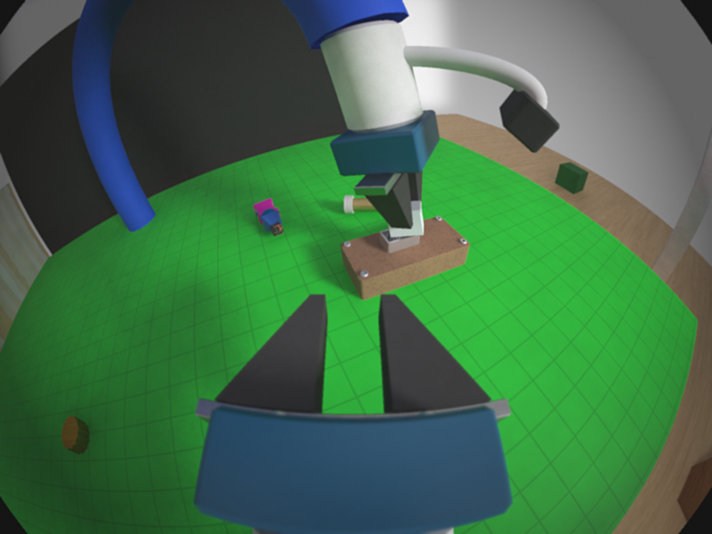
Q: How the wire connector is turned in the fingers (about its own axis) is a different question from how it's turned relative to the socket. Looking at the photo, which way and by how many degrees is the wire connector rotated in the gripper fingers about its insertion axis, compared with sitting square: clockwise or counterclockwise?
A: counterclockwise, 14°
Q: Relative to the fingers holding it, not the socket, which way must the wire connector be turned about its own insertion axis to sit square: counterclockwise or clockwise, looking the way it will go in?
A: Clockwise
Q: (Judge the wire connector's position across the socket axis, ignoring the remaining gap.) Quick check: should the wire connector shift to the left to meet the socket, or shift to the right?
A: It should shift to the left.
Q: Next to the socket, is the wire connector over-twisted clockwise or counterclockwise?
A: clockwise
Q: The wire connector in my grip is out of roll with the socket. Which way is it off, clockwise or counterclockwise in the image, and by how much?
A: Clockwise, by 33°.
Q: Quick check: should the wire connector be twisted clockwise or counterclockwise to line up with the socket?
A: counterclockwise
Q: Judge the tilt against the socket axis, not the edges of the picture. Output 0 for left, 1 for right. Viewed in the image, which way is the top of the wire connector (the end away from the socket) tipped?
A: 0
